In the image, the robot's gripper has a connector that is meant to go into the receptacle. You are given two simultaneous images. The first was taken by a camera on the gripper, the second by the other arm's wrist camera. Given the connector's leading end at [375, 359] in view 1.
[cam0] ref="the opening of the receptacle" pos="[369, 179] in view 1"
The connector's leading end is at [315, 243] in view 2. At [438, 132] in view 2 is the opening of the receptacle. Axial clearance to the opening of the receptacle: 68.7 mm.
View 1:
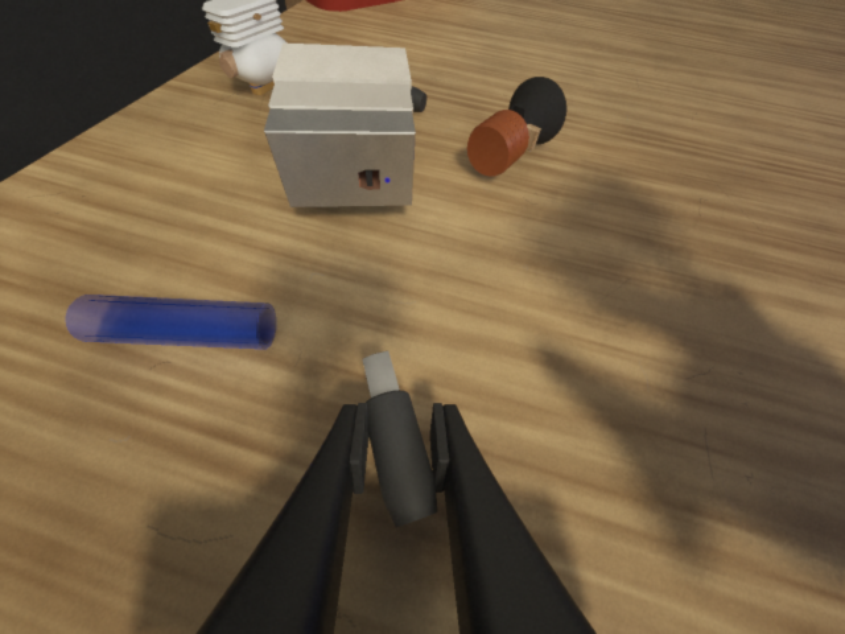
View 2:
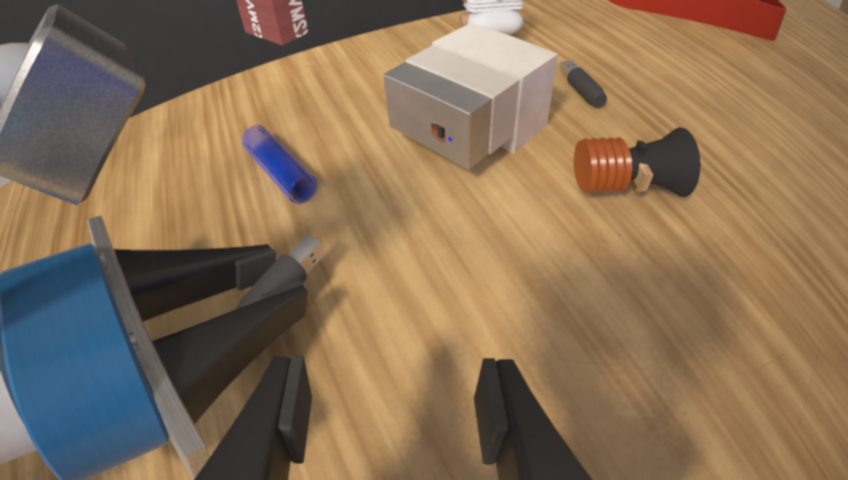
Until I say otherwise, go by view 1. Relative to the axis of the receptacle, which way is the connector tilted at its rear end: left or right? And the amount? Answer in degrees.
11° right

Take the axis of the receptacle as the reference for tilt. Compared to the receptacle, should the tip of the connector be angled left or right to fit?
Right.

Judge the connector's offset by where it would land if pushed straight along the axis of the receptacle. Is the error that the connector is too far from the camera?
Yes

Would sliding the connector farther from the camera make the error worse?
Yes
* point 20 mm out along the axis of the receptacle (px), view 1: [370, 216]
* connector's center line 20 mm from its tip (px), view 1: [393, 429]
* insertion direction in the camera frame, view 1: [-0.11, -0.85, 0.52]
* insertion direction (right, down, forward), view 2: [0.68, -0.60, 0.43]
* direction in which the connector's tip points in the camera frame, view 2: [0.52, -0.68, 0.52]
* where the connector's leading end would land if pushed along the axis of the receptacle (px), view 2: [438, 148]
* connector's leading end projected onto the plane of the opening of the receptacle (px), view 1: [370, 199]
